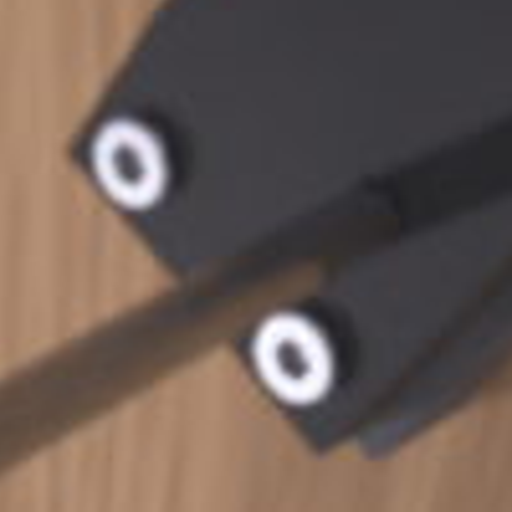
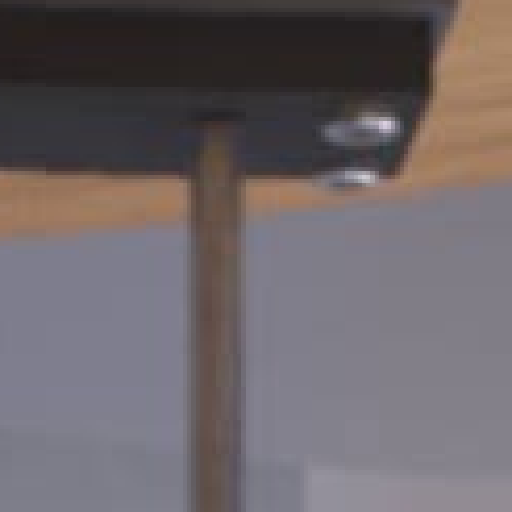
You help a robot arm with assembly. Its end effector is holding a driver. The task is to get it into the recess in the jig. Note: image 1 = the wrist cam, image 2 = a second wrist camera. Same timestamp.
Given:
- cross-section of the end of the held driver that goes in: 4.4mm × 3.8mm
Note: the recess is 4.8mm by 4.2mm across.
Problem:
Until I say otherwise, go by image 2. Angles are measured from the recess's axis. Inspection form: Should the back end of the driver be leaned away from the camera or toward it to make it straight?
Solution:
The back end should be leaned 3° away from the camera.
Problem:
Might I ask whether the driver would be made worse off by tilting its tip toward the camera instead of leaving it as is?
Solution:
No
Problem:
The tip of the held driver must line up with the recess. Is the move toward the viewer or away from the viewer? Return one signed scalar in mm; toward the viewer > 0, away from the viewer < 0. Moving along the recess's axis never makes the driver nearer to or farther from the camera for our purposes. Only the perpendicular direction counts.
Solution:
0
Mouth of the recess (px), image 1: x=375, y=212
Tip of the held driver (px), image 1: x=375, y=214
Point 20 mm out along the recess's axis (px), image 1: x=186, y=297
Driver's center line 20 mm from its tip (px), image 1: x=196, y=315
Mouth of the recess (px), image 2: x=218, y=119
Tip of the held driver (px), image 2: x=217, y=122
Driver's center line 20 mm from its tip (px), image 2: x=216, y=353
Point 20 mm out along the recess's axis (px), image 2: x=215, y=352
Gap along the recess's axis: 0 mm
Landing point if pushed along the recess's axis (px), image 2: x=217, y=119
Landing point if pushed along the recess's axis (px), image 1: x=377, y=213
